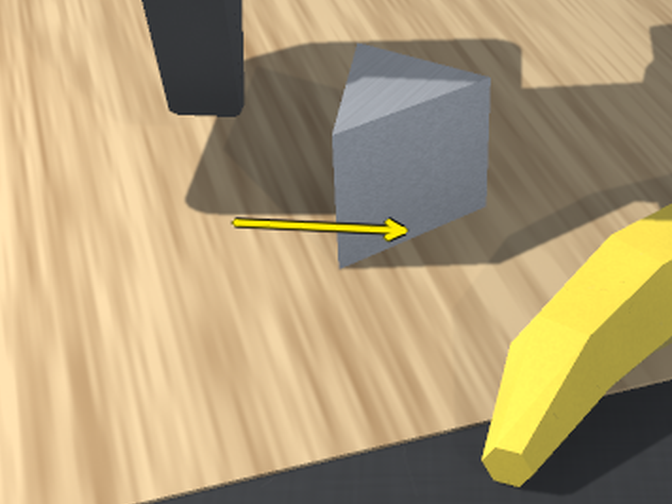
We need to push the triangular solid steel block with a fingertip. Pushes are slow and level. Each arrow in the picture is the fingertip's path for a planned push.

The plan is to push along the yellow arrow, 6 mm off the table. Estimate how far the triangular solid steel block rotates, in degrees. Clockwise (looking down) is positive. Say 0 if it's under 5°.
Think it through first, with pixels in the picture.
The push goes from [236, 222] to [403, 230].
In the picture, it goes mostly right.
The center of mass is at [395, 150]. Projected to the push's height, it's at [396, 192].
The push's line passes below the center of mass.
Pushing right, below the center of mass, turns it counterclockwise.
Answer: -53
